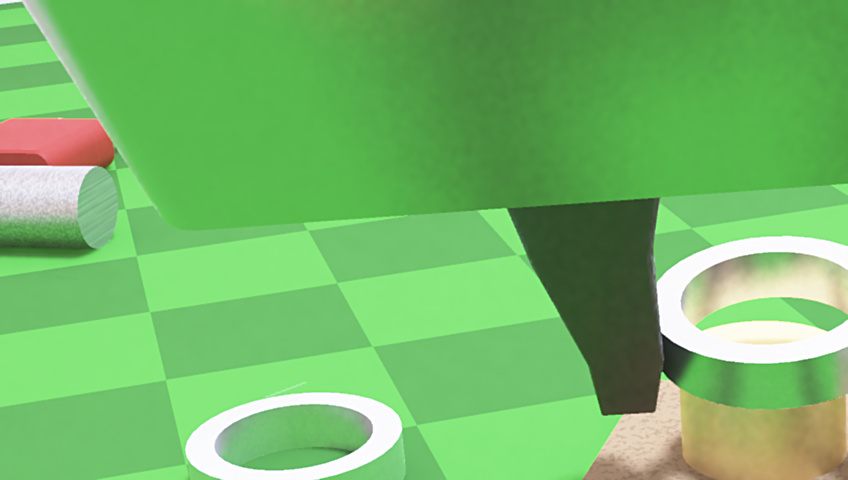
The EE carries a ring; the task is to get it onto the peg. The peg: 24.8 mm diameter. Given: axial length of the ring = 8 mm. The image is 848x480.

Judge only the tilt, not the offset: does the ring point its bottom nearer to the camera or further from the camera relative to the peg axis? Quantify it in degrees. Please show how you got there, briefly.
Bottom at (773, 342)
10 mm back along its center line: (769, 283)
If it were straight, that would be at (771, 277)
The difference has a component of 4.6 px nearer to the camera
At about 2.41 px/mm, that's 4.6 / 2.41 = 1.9 mm
Its back end leans asin(1.9 / 10) = 11° that way, so its bottom points further from the camera
Answer: 11° further

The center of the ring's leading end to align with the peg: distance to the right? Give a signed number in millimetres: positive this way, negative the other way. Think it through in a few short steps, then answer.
Bottom at (773, 342), peg at (760, 351)
Gap along the axis ≈ 5.8 mm
Pushed straight on, it lands at (774, 379)
Its miss has a component of 13.0 px to the right
Scale that way ≈ 6.9 px/mm
Offset = 13.0 / 6.9 = 1.9 mm
Answer: -1.9

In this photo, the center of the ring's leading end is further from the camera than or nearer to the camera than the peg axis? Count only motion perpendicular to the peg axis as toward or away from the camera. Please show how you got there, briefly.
Bottom at (773, 342), peg at (760, 351)
Gap along the axis ≈ 5.8 mm
Pushed straight on, it lands at (774, 379)
Its miss has a component of 29.1 px nearer to the camera
Scale that way ≈ 2.6 px/mm
Offset = 29.1 / 2.6 = 11.2 mm
Answer: nearer

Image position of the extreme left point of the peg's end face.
(677, 352)

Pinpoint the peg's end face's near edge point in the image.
(761, 383)

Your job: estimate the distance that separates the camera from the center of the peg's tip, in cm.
28.0 cm

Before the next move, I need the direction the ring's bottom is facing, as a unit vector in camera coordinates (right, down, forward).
[0.15, 0.87, 0.47]

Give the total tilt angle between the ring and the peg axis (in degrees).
11
